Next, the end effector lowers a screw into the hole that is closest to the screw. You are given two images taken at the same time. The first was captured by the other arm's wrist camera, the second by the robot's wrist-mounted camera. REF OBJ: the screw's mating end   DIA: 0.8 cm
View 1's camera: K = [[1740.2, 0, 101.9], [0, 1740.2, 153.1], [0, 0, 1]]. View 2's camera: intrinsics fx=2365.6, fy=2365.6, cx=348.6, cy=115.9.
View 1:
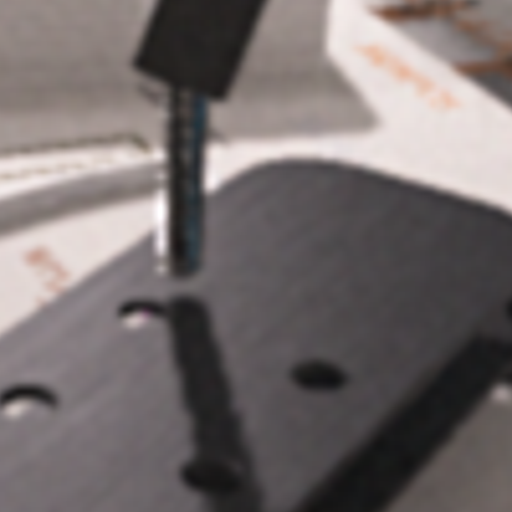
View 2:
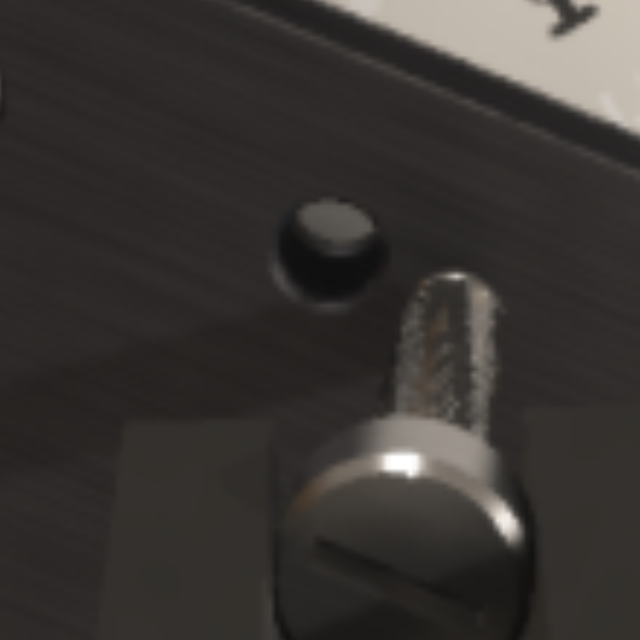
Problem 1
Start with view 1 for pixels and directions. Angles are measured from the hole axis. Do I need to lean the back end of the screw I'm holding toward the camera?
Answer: No.

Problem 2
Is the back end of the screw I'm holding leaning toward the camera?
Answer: Yes.

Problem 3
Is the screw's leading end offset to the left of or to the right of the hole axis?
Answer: right

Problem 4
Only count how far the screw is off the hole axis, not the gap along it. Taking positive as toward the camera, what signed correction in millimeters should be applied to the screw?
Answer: +9.3 mm

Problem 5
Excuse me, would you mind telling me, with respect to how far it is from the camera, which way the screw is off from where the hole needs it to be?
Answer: Too far from the camera
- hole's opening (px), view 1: [145, 312]
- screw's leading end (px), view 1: [180, 268]
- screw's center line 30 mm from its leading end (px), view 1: [185, 111]
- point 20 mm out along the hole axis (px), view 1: [149, 206]
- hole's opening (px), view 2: [329, 254]
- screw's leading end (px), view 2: [454, 319]
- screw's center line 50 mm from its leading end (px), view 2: [404, 554]
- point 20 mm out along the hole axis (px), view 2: [314, 324]
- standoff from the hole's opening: 3.7 mm
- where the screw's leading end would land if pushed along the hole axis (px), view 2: [454, 306]
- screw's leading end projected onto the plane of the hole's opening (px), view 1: [179, 287]

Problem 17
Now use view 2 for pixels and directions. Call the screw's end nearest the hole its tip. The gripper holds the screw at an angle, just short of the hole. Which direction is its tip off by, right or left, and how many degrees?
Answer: Right, 3 degrees
